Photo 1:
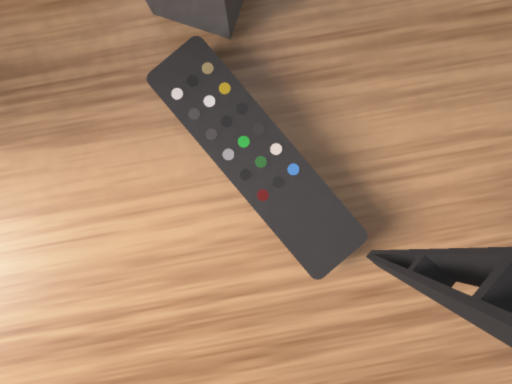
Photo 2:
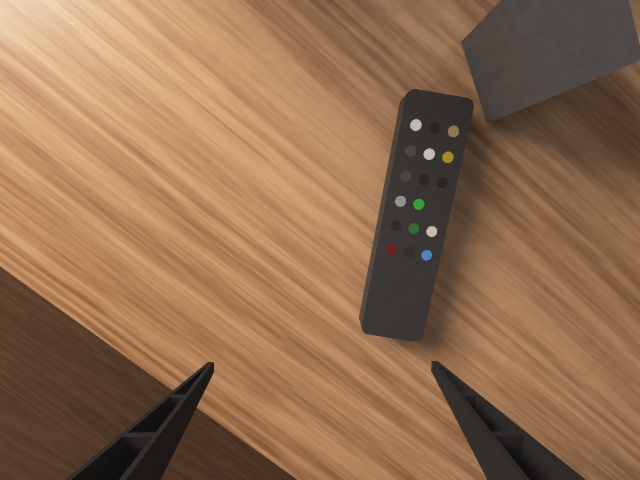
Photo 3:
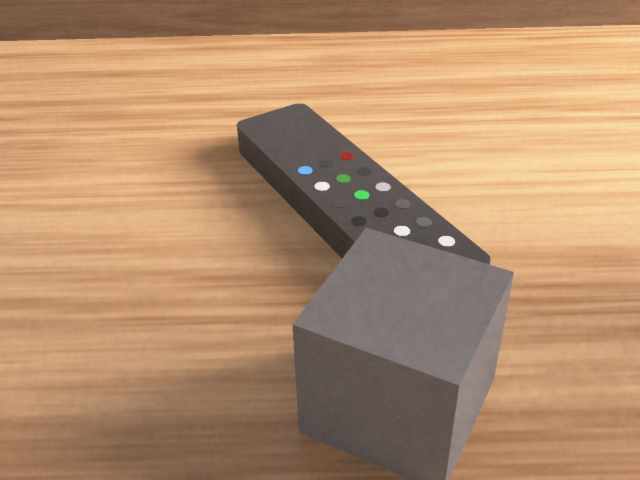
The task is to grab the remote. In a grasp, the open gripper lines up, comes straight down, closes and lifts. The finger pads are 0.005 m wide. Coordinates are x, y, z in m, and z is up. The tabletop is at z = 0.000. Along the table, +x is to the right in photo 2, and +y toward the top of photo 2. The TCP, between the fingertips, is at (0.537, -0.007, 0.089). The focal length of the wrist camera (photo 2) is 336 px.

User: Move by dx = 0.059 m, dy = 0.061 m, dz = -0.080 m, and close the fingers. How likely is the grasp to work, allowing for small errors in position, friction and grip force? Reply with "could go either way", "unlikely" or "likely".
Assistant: likely

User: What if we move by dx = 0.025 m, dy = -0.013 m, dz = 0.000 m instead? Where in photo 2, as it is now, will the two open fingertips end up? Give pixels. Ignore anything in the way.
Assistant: (267, 392) and (483, 391)

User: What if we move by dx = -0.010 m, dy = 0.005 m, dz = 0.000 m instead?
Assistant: (192, 356) and (410, 355)

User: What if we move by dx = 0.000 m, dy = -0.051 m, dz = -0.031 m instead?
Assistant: (234, 420) and (409, 419)
